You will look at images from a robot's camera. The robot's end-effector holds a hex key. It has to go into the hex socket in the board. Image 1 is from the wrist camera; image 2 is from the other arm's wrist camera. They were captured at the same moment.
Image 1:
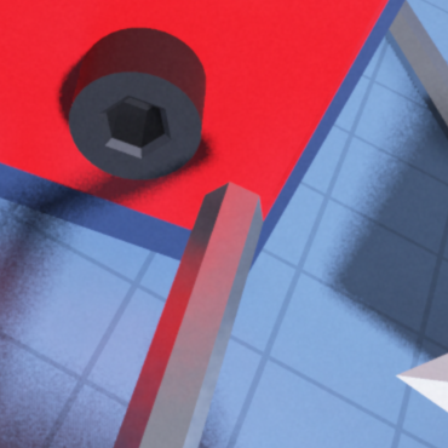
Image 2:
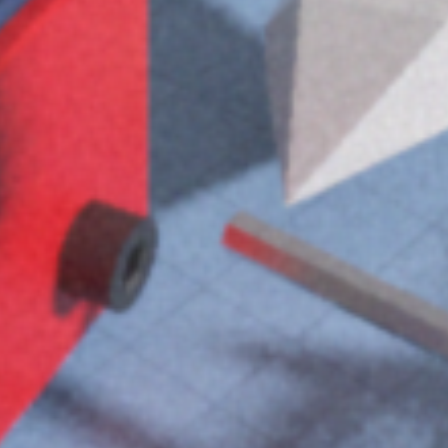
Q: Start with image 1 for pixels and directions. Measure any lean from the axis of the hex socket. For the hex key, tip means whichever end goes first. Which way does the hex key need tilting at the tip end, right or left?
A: Left
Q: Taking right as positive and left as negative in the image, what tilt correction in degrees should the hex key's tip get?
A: -9°
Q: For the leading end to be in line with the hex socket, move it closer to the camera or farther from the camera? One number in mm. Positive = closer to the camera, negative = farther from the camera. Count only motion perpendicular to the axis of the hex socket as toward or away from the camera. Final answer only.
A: 1
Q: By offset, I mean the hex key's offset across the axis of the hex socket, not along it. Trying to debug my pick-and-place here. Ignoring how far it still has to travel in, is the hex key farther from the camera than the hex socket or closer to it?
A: Farther
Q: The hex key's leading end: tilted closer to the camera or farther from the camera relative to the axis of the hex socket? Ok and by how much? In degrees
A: Farther, 3°
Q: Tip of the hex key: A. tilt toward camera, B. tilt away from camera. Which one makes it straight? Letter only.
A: A
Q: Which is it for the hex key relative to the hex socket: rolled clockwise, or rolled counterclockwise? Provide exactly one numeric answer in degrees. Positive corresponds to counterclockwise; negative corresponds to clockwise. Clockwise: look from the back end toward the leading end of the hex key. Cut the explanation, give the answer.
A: 1
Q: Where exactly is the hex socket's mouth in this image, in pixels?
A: x=134, y=127
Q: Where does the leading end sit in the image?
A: x=234, y=206
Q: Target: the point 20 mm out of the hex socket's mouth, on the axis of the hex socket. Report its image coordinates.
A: x=113, y=250
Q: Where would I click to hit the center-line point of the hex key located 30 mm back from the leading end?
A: x=167, y=413
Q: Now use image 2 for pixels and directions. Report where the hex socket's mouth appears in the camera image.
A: x=135, y=265
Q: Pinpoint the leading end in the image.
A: x=231, y=230
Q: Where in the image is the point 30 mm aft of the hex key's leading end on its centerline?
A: x=409, y=318
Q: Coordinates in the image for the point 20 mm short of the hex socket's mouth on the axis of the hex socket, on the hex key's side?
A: x=261, y=311
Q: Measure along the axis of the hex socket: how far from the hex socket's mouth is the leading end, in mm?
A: 10 mm
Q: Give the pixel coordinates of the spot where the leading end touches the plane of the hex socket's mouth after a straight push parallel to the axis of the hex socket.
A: x=172, y=209
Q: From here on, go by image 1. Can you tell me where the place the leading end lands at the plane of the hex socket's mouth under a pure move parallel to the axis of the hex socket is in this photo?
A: x=238, y=149
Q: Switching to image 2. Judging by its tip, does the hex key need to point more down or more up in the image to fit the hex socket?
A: down
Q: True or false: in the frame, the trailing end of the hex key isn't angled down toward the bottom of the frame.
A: False
